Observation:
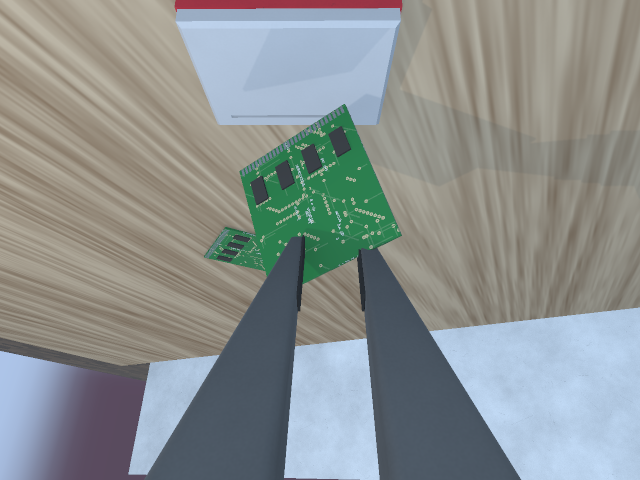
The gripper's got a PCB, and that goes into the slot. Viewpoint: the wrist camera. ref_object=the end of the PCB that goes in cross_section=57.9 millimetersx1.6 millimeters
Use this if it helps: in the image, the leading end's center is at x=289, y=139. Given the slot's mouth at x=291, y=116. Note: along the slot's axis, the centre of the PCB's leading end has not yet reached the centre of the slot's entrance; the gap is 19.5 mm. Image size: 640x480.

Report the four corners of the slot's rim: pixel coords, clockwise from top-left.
x=232, y=115, x=350, y=115, x=349, y=117, x=232, y=117
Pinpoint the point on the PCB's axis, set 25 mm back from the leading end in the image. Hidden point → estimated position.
x=305, y=184
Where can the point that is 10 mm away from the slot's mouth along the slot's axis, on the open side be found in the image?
x=290, y=134
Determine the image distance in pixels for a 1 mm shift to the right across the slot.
2.1
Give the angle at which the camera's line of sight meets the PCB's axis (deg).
51
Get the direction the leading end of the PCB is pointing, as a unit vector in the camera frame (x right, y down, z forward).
[-0.29, -0.86, 0.41]
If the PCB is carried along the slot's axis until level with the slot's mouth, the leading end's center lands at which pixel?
x=291, y=103
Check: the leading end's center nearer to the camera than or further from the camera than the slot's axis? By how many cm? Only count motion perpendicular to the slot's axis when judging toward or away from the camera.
1.01 cm nearer
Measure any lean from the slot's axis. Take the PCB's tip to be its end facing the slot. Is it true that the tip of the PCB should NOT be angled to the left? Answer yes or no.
yes
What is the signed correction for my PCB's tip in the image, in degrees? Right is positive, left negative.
16°
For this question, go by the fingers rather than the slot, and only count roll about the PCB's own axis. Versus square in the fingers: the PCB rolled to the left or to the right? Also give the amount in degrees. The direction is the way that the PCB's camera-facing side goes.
28° left
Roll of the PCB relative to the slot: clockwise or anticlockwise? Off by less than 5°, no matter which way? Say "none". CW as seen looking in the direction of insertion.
Anticlockwise
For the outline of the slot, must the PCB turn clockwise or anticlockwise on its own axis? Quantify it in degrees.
28° clockwise
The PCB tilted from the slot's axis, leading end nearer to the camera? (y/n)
No
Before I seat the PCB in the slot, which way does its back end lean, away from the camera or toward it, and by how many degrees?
Toward the camera, by 8 degrees.
